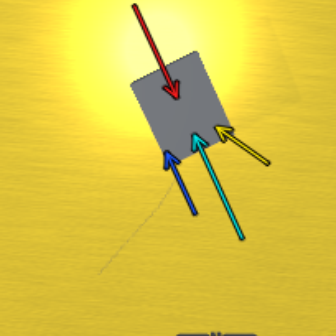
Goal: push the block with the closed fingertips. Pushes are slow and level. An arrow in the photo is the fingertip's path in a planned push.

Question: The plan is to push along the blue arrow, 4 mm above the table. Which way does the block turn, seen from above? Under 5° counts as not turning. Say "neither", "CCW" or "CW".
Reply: CW
